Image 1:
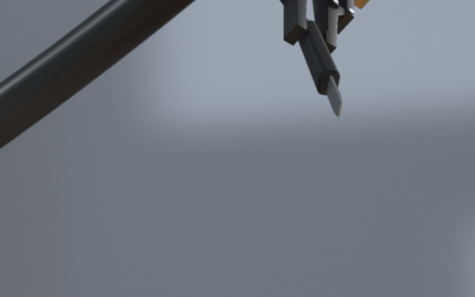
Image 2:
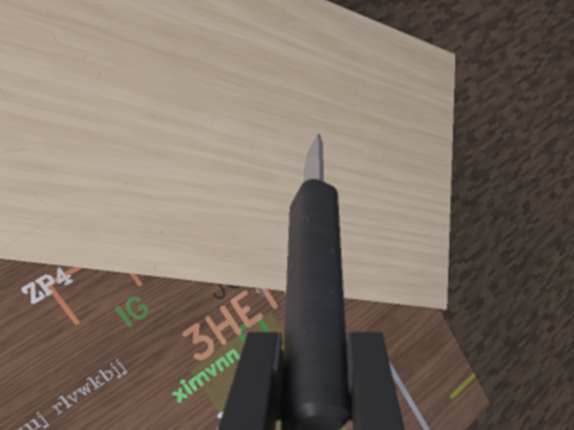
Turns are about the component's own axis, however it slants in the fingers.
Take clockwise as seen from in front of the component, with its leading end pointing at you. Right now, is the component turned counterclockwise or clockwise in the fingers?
Counterclockwise

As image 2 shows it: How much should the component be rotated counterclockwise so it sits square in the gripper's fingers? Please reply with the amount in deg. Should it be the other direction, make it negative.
27

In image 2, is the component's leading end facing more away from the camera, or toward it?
Away

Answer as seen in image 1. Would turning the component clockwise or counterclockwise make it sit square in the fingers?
Clockwise

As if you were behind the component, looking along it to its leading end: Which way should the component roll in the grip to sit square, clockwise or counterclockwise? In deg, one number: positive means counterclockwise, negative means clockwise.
27
